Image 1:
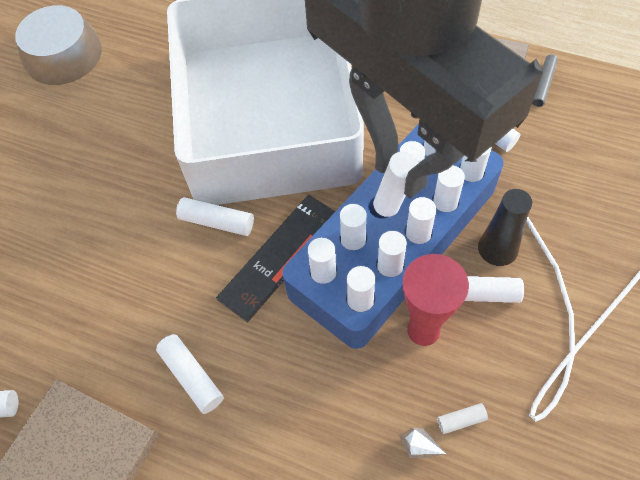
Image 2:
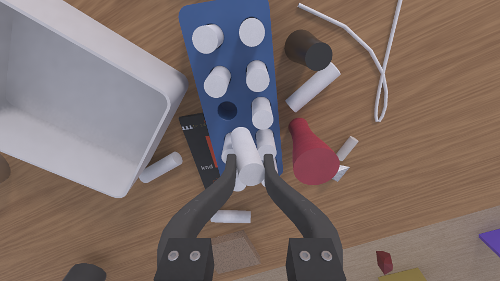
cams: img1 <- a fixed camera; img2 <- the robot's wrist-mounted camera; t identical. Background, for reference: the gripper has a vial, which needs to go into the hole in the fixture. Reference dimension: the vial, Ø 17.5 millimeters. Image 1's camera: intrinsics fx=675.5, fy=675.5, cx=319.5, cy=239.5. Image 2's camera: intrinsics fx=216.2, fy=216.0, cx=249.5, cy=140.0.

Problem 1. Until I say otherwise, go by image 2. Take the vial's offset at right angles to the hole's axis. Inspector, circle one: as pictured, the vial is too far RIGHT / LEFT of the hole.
Right
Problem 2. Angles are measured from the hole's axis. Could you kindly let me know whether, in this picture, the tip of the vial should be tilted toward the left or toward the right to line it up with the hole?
The tip should be tilted toward the right.
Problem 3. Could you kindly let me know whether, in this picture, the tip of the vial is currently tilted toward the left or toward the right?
The tip is tilted toward the left.
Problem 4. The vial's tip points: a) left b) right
a
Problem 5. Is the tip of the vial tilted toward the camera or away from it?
away
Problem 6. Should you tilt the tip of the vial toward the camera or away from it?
toward
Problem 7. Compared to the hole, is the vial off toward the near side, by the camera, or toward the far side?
Toward the far side, 8 mm.
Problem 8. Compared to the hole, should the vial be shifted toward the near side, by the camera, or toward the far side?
Toward the near side, 8 mm.
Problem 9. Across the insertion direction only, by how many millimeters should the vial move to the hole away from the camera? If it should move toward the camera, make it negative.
-8 mm
